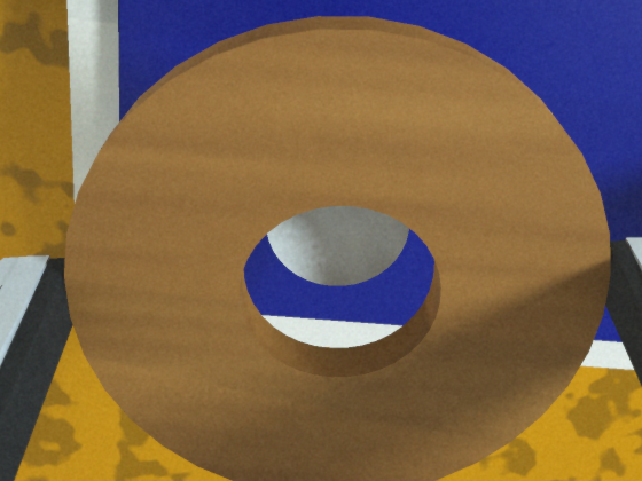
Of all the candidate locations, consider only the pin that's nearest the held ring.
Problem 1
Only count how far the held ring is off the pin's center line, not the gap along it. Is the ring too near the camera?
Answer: No
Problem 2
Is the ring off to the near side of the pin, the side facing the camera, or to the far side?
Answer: far
